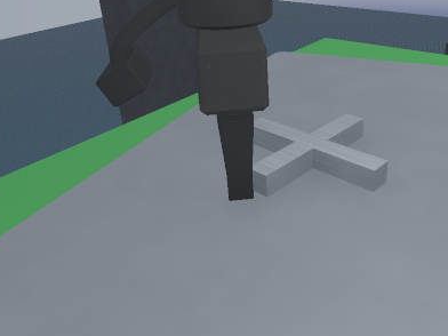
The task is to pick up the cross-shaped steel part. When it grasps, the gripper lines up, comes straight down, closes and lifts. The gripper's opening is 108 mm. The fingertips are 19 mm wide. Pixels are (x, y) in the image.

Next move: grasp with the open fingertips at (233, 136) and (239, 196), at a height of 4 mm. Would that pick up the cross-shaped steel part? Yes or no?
No
